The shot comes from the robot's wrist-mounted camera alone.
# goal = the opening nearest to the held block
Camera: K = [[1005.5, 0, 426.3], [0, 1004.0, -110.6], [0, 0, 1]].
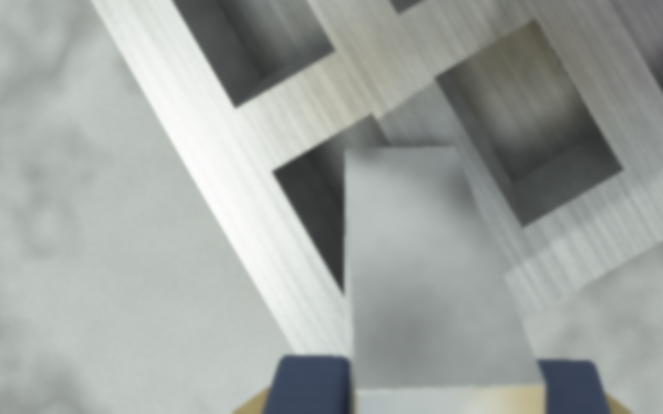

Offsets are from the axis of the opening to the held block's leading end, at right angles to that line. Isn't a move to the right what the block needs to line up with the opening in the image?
No

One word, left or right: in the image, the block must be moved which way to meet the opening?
left

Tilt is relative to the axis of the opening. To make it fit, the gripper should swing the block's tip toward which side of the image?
Right

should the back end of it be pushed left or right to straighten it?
left

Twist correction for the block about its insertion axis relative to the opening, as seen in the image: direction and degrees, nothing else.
counterclockwise 31°

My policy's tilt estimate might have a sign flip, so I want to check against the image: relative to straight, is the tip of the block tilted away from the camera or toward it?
The tip is tilted toward the camera.

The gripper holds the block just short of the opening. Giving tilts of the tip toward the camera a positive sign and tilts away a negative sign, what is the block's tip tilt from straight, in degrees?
+2°

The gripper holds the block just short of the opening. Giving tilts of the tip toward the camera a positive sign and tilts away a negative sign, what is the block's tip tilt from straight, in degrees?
+2°
